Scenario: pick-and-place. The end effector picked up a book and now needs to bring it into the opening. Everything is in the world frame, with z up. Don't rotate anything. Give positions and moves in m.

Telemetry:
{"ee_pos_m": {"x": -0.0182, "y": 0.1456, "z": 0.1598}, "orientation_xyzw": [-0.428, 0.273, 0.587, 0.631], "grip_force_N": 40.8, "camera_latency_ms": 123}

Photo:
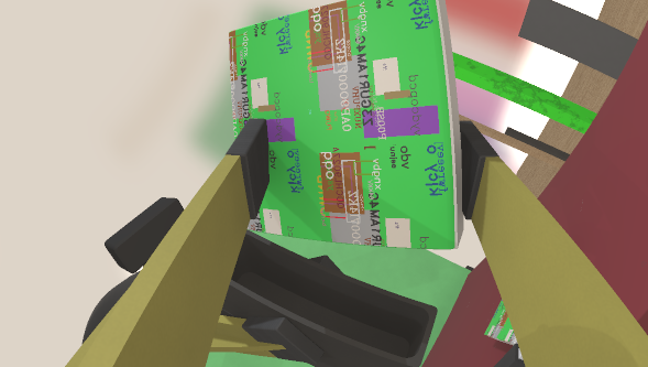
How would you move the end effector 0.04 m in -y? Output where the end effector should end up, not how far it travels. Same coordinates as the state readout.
{"x": -0.0182, "y": 0.1056, "z": 0.1598}
